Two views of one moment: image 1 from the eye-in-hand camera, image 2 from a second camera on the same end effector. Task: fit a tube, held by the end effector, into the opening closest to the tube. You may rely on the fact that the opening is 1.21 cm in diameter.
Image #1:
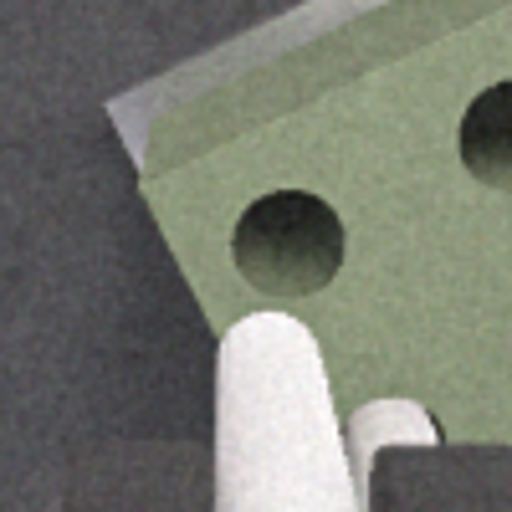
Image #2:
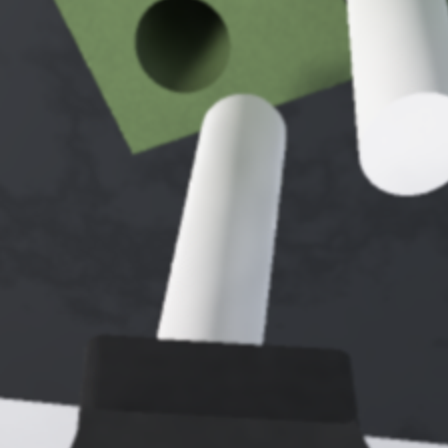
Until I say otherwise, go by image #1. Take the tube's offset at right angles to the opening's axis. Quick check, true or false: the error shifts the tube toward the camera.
False
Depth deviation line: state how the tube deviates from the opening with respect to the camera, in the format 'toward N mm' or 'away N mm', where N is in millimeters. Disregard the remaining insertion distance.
away 8.0 mm
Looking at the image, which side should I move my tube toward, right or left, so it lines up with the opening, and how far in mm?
Right, 3.9 mm
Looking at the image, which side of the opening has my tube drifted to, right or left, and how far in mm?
Left, 3.9 mm
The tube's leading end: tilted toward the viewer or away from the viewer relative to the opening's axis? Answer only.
Away
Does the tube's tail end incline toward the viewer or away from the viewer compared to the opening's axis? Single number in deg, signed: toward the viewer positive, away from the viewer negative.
4
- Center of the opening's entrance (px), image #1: (288, 244)
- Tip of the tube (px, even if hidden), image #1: (268, 360)
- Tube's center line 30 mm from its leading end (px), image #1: (280, 462)
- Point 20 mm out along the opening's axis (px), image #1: (300, 300)
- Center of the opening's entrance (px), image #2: (182, 46)
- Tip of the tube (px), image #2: (244, 130)
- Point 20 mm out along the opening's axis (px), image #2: (169, 141)
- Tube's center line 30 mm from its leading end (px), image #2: (215, 306)
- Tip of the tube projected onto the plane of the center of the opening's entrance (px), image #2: (247, 74)
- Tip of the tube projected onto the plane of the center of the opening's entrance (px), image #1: (263, 321)
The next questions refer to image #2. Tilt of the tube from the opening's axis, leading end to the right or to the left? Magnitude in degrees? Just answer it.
Right, 4°
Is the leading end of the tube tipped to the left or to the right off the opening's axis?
Right
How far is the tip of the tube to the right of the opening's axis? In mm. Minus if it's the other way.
8.5
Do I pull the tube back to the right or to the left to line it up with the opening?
left
